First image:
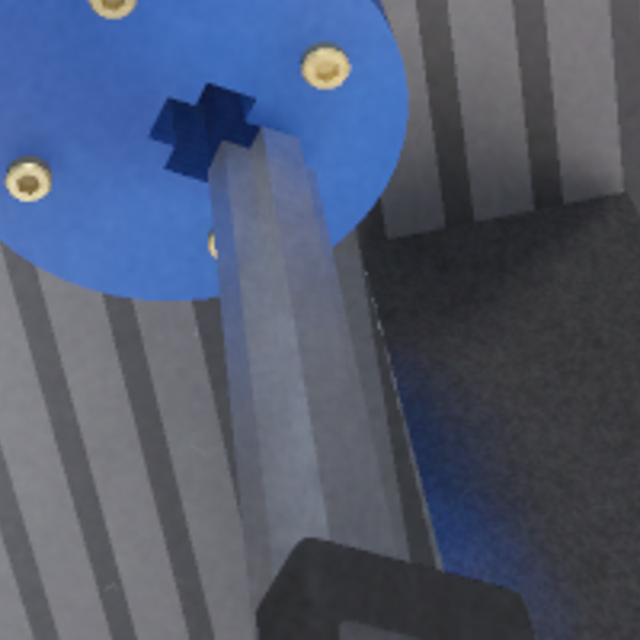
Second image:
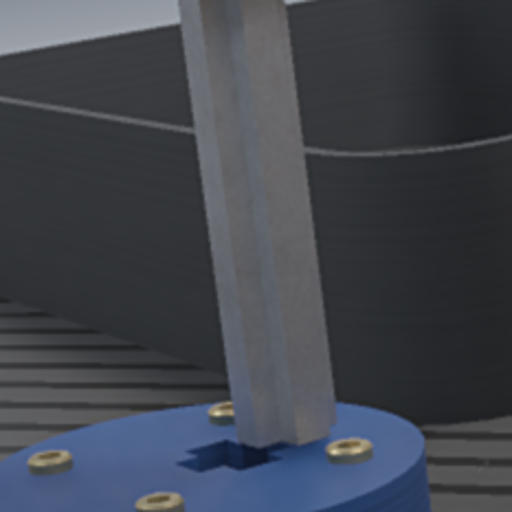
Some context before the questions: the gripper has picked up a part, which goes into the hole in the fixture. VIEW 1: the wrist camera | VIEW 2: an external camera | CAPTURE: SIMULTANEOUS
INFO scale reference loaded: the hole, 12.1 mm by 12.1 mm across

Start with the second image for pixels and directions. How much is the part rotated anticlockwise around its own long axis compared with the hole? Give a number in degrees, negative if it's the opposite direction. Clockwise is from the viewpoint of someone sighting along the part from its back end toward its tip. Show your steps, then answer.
Across its tip, its midline runs from (248, 446) to (327, 422)
Matched to the hole, that would run from (247, 446) to (327, 422)
So it's rolled about 1° anticlockwise
So: +1
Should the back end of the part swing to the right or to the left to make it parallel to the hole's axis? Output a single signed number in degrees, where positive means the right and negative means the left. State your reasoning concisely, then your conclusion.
Tip at (287, 434)
30 mm back along its center line: (253, 172)
If it were straight, that would be at (257, 171)
The difference has a component of 3.4 px to the left
At about 9.15 px/mm, that's 3.4 / 9.15 = 0.4 mm
Its back end leans asin(0.4 / 30) = 1° that way, so its tip points to the right
So: +1
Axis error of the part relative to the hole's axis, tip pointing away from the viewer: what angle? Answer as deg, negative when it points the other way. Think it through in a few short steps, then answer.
Tip at (287, 434)
30 mm back along its center line: (253, 172)
If it were straight, that would be at (257, 171)
The difference has a component of 0.3 px toward the viewer
At about 1.52 px/mm, that's 0.3 / 1.52 = 0.2 mm
Its back end leans asin(0.2 / 30) = 0° that way
So: 0
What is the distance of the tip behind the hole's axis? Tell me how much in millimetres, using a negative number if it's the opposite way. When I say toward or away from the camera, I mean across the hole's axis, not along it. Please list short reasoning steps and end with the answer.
The second image: tip at (287, 434), hole at (233, 455)
The first image: tip at (261, 169), hole at (209, 134)
Let g be the gap along the axis, d the offset away from the second image's camera, and s the offset to the right in the second image
s ≈ 6.4 mm
In the second image it looks 1.6 mm out along the axis: 0.96 g + 0.28 d = 1.6
In the first image it looks 5.0 mm across the axis (right is positive): 0.86 d + 0.51 s = 5.0
Solving: g = 1.1 mm, d = 2.0 mm
So: +2.0
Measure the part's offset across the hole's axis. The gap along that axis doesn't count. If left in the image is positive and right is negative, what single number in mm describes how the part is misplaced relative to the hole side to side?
-6.4 mm
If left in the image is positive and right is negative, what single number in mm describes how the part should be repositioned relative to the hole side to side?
+6.4 mm
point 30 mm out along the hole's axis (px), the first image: (238, 369)
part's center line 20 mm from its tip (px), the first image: (284, 318)
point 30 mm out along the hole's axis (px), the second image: (200, 191)
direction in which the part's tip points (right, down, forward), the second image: [0.14, 0.97, 0.22]
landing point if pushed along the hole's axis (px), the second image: (289, 443)
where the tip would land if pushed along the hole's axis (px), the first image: (259, 162)
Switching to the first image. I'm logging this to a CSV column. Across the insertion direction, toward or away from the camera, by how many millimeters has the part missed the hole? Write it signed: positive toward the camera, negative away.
-4.5
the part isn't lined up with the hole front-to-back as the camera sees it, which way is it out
back, away from the camera
